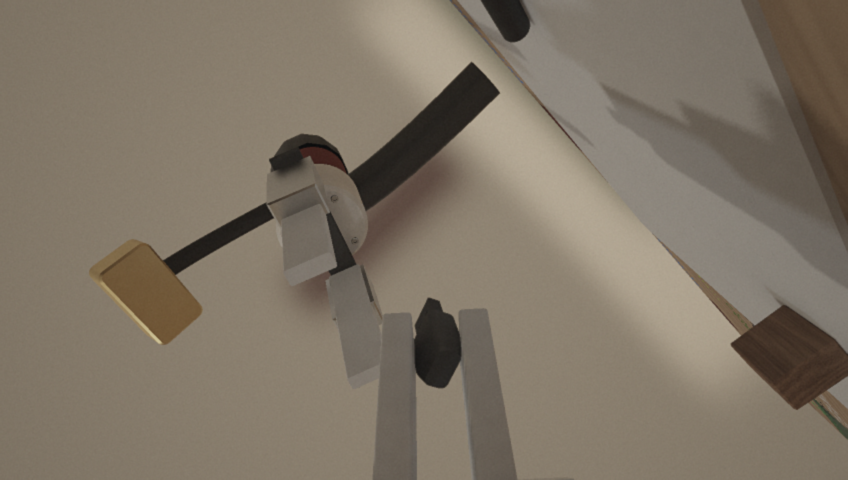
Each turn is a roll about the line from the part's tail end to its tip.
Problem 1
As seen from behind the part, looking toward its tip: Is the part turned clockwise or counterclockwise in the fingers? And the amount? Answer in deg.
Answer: 27° clockwise
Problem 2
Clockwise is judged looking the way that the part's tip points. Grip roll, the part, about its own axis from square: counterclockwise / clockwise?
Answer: Clockwise
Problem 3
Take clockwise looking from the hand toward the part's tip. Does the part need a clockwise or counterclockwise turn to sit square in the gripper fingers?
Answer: Counterclockwise
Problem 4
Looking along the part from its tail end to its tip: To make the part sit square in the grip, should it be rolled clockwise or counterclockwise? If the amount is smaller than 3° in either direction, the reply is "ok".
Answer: Counterclockwise
